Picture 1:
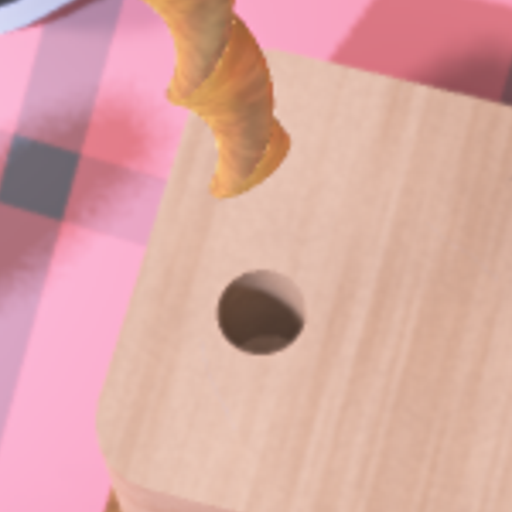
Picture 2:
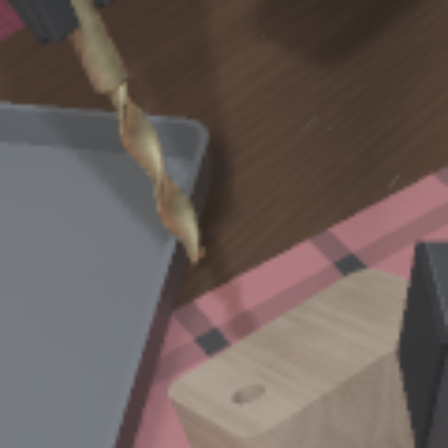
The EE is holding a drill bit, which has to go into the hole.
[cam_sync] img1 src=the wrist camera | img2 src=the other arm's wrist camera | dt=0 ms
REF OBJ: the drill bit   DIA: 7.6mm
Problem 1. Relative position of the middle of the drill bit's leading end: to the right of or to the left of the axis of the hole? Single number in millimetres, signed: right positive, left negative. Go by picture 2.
0.6
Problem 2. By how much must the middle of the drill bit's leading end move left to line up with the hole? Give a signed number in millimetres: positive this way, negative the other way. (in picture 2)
0.6
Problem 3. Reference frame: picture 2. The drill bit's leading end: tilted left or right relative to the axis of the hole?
Right
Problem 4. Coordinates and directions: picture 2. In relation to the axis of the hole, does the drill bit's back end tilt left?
Yes
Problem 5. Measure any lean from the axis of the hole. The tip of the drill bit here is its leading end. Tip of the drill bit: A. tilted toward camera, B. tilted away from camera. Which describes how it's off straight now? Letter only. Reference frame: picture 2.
B
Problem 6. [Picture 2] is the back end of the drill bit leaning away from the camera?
no
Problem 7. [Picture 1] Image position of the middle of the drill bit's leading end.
(250,165)
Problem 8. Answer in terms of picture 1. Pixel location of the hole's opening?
(261,312)
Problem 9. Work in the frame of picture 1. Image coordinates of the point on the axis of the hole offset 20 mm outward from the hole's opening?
(254,238)
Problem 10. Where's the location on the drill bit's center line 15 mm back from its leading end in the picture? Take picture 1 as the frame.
(220,90)
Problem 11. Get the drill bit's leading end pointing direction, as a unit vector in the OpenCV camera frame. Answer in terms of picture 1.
[0.06, 0.38, 0.92]
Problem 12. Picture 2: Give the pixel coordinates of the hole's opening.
(248,394)
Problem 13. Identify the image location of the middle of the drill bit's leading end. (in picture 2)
(196,253)
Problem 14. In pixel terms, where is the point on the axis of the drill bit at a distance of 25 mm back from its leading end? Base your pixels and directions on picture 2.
(150,160)
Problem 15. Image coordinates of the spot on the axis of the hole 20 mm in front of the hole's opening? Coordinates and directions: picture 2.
(220,322)
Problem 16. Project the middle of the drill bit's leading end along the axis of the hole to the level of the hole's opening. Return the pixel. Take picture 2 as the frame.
(250,393)
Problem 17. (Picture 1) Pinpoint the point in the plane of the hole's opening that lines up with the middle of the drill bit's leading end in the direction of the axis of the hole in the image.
(265,317)
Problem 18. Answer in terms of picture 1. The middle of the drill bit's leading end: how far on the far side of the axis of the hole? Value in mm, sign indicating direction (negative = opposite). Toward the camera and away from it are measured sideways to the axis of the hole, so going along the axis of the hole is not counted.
-0.5
